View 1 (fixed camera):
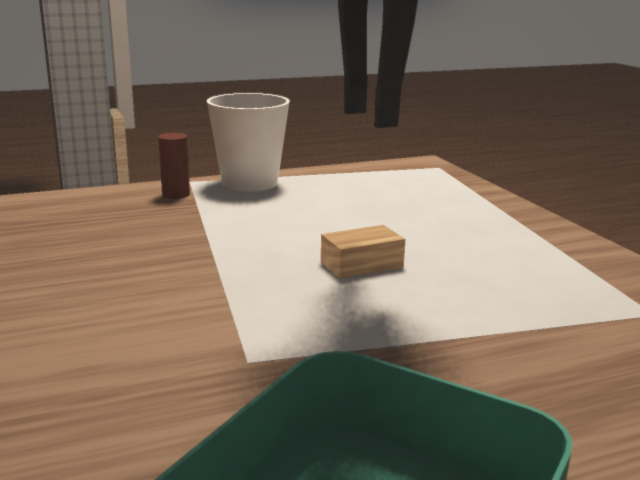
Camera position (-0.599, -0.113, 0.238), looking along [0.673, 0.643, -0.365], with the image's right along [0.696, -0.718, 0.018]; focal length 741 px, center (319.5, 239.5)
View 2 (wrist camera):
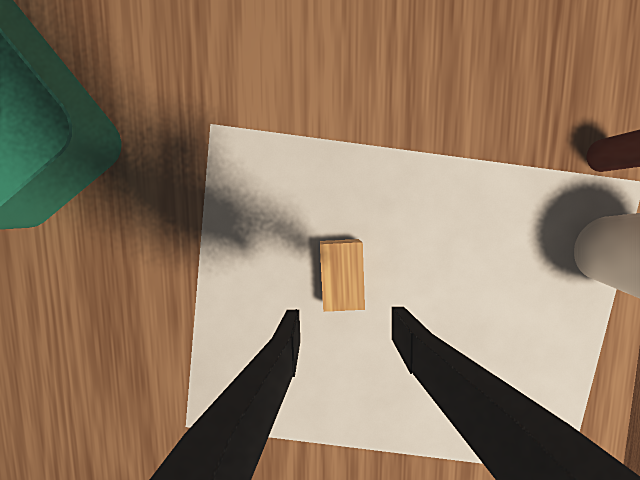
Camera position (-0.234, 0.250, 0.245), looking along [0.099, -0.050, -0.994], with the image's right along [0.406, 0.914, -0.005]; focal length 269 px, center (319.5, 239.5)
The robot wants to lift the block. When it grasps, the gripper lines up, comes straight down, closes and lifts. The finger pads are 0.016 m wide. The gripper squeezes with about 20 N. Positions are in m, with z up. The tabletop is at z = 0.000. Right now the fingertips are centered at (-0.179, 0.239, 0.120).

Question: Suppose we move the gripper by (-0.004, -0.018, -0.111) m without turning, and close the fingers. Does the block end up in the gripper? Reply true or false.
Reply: false

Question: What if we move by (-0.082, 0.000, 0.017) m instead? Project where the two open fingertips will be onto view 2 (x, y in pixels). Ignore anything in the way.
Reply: (210, 160) and (322, 157)

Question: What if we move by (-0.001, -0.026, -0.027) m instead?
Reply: (262, 322) and (337, 320)
